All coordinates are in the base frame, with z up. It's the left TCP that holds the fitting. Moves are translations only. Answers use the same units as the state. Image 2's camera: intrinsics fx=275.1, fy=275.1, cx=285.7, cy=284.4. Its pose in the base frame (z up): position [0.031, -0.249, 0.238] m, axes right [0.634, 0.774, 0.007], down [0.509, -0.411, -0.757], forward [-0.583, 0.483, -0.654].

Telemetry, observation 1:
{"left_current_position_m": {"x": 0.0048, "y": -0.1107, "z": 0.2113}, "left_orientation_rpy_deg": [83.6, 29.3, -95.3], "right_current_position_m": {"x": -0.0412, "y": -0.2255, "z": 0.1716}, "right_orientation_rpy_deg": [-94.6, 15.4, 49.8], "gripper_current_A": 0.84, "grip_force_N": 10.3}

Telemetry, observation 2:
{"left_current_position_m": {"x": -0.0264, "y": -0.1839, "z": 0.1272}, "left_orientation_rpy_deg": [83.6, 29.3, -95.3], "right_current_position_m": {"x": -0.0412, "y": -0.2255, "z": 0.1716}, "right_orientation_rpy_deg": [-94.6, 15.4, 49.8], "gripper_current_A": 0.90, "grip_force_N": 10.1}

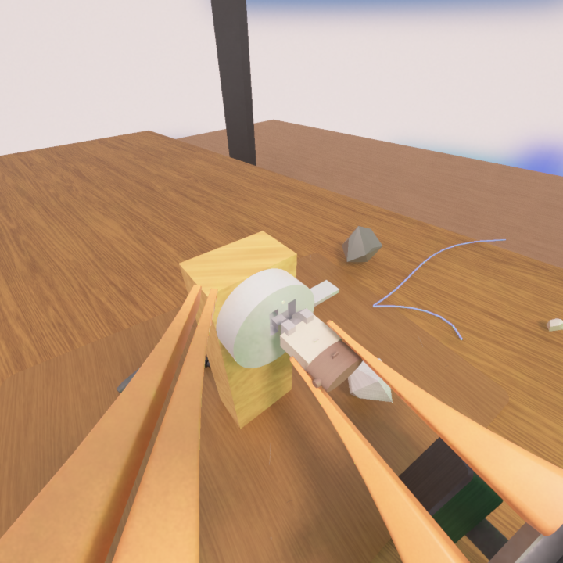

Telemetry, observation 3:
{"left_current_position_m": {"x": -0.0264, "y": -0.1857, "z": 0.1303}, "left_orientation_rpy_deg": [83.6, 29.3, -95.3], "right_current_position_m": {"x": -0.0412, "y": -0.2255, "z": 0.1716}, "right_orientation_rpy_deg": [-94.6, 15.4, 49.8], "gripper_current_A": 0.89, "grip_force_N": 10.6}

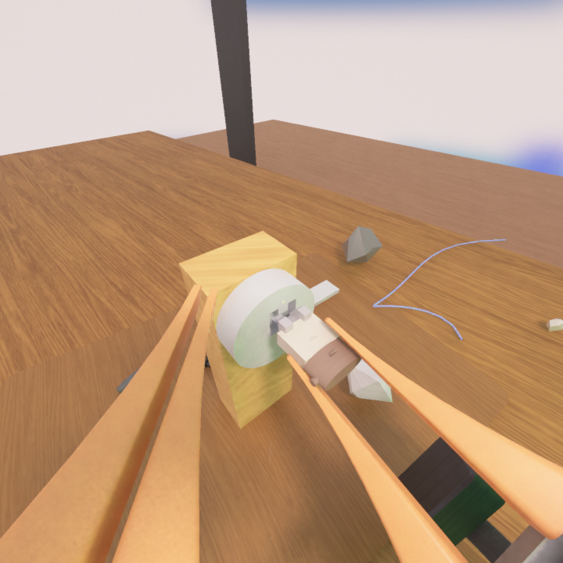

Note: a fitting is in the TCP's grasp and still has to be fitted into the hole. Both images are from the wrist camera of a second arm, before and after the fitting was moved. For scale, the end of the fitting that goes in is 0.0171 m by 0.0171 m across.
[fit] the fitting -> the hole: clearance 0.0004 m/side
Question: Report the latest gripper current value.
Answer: 0.89 A
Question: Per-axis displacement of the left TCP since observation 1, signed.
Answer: {"x": -0.0312, "y": -0.0750, "z": -0.0810}
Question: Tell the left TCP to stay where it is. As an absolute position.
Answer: {"x": -0.0264, "y": -0.1857, "z": 0.1303}
